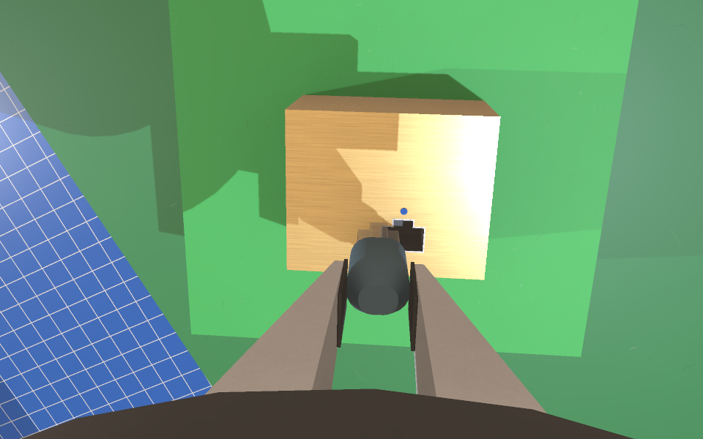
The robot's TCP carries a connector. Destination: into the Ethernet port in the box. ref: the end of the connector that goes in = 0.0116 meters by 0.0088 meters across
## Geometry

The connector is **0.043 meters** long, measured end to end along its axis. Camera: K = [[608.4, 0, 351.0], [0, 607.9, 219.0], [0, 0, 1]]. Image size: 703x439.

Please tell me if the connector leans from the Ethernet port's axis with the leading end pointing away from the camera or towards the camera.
Away

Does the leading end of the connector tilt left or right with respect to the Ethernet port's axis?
Left

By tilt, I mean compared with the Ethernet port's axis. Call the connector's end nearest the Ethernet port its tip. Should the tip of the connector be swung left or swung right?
It should be swung right.
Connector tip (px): (377, 240)
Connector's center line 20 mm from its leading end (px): (377, 264)
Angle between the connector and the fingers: 2.1 deg
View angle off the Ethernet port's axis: 20.2 deg
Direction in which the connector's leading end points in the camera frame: [0.04, -0.27, 0.96]
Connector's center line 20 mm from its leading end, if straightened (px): (375, 267)
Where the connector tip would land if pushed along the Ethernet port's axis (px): (378, 237)
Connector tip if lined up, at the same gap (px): (402, 242)
